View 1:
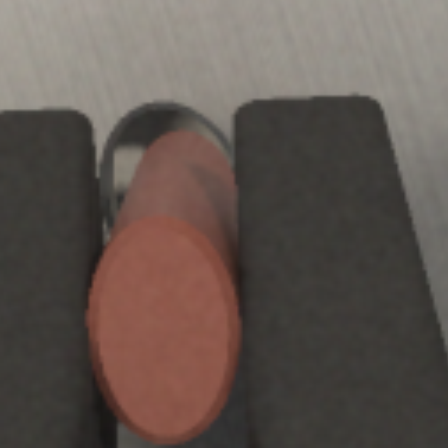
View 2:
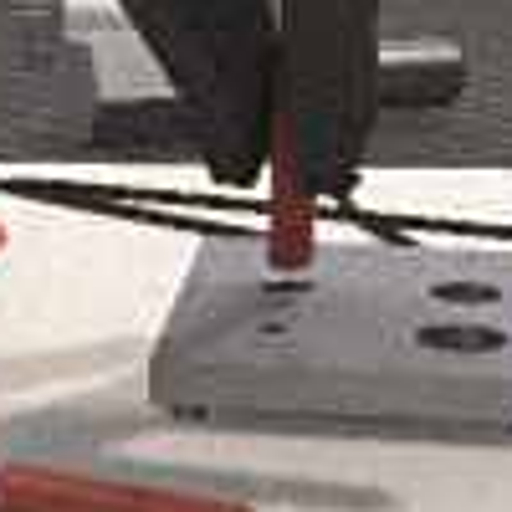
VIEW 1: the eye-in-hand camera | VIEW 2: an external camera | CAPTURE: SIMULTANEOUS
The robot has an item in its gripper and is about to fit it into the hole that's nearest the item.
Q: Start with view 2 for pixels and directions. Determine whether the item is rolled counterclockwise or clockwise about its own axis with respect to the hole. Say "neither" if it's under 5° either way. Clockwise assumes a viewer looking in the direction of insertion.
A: clockwise
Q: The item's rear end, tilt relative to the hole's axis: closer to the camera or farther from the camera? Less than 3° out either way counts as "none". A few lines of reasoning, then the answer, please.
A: If it were straight, the item would be seen about 79° from end-on
It's seen about 79° from end-on
Its rear end leans 79 - 79 = 0°
=> none
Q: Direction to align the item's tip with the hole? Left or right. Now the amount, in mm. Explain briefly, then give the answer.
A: Tip at [290, 264], hole at [286, 284]
Gap along the axis ≈ 3.2 mm
Pushed straight in, it lands at [289, 284]
Its miss has a component of 2.7 px right
Scale that way ≈ 6.38 px/mm
Offset = 2.7 / 6.38 = 0.4 mm
=> left, 0.4 mm
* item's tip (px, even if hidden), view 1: [185, 216]
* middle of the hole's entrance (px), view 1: [177, 203]
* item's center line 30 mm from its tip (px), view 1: [168, 306]
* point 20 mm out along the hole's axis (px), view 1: [165, 254]
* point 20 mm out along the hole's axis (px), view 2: [291, 158]
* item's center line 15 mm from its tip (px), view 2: [294, 170]
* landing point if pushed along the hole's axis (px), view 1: [186, 209]
